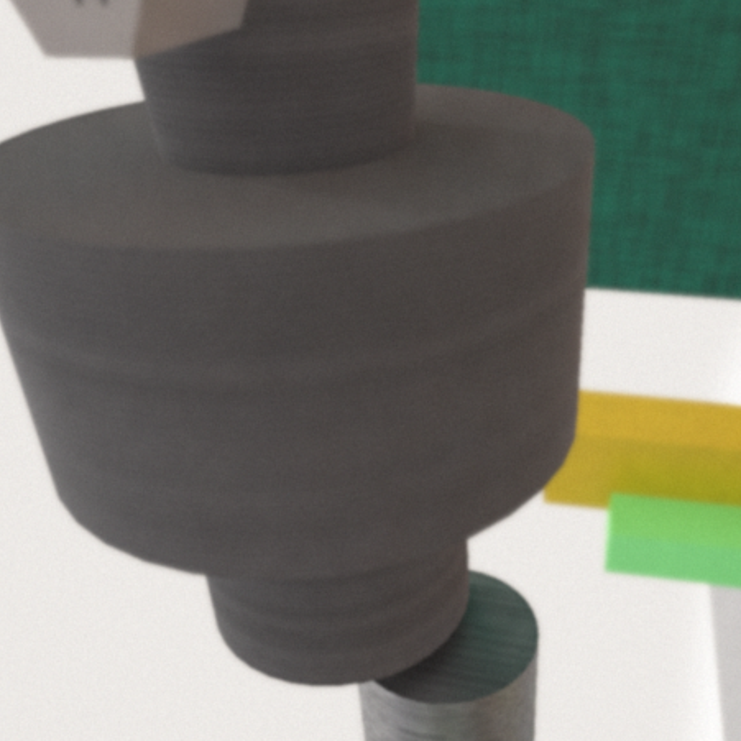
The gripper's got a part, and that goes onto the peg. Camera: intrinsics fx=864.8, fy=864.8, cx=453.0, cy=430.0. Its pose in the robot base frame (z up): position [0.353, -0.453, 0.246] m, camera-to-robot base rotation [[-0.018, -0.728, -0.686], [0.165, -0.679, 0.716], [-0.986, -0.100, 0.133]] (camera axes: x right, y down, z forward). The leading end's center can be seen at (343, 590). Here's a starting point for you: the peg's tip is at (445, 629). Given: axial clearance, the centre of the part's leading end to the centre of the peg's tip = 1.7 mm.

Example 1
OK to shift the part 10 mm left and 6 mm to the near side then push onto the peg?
No. That move goes the wrong way. Move the part 10 mm right and 6 mm to the near side. Then push it straight on.
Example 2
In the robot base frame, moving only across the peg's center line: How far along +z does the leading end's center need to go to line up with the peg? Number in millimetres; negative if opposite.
-12
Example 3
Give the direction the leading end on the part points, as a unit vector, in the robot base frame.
[-0.98, -0.19, -0.04]
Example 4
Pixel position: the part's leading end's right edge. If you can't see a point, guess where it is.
(468, 578)
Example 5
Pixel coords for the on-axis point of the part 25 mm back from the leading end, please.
(319, 389)
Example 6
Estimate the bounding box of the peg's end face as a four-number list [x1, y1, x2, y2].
[352, 567, 539, 703]
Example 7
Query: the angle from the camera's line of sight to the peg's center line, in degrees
44.8
